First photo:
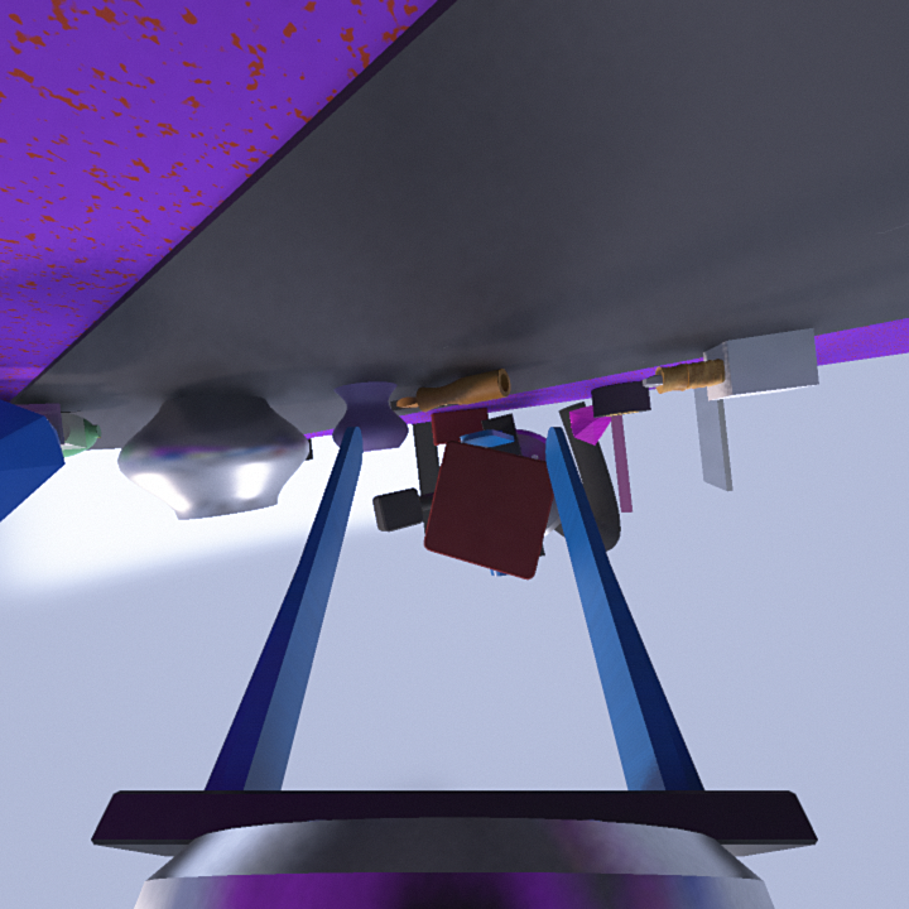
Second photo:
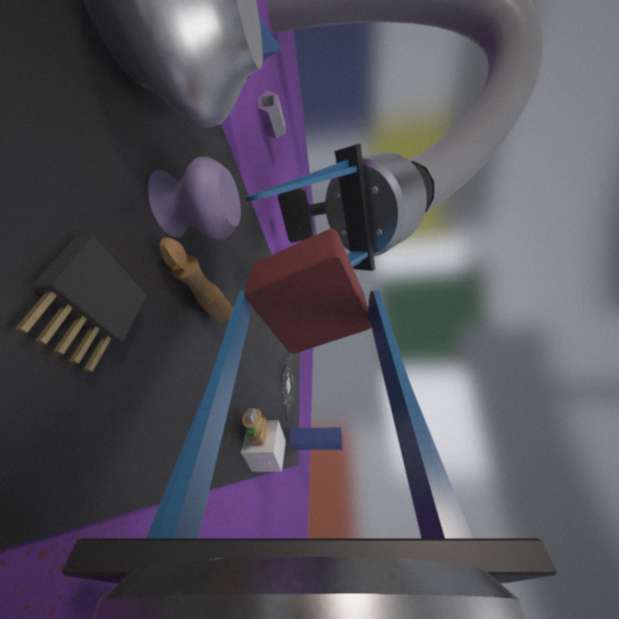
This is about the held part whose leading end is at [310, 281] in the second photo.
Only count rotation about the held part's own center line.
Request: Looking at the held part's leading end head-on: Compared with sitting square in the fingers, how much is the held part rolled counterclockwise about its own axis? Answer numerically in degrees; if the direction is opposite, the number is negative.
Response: -26

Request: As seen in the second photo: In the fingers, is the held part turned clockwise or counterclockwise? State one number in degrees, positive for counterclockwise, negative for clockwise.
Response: 26
